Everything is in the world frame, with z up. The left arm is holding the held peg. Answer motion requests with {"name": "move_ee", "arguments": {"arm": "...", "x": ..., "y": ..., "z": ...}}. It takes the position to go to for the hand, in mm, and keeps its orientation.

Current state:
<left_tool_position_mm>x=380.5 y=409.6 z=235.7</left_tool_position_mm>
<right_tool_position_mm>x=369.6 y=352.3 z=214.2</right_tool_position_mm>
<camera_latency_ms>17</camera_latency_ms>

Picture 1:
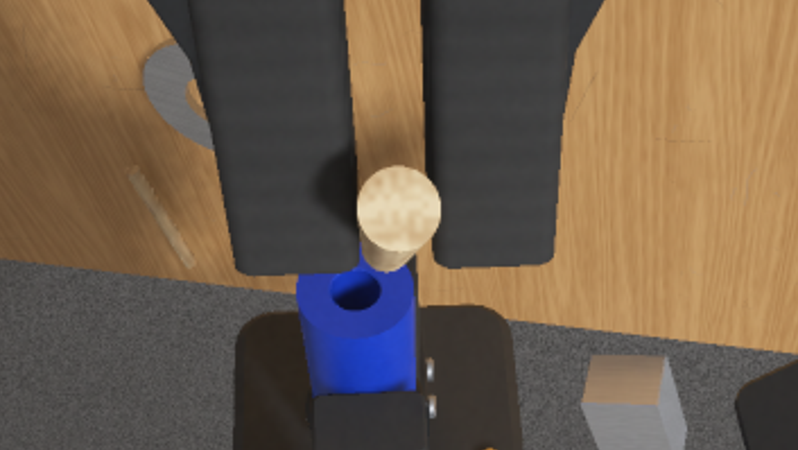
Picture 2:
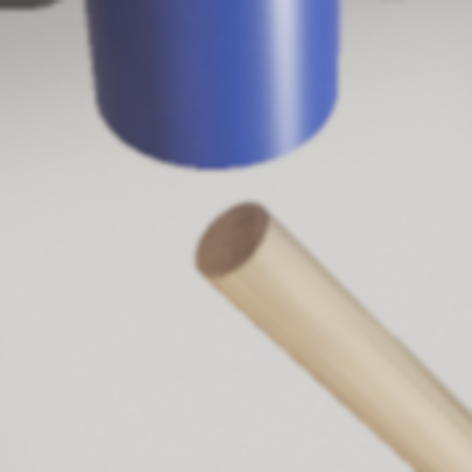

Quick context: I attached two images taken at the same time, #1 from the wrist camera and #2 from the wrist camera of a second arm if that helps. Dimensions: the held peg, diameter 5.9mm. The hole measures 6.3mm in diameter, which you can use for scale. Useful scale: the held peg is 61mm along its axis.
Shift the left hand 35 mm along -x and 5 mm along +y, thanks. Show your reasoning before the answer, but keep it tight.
Now at x=380.5 y=409.6 z=235.7
Move by x=-35.0 y=5.0 z=0.0
x: 380.5 - 35.0 = 345.5
y: 409.6 + 5.0 = 414.6
z: 235.7 + 0.0 = 235.7
=> {"name": "move_ee", "arguments": {"arm": "left", "x": 345.5, "y": 414.6, "z": 235.7}}
